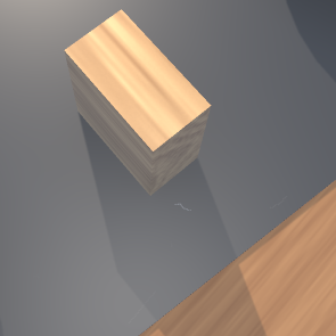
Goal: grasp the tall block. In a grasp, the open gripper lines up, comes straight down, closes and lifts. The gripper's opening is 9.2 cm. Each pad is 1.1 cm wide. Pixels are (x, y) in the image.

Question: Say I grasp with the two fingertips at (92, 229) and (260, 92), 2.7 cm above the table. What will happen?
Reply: It's held firmly, and lifts cleanly.
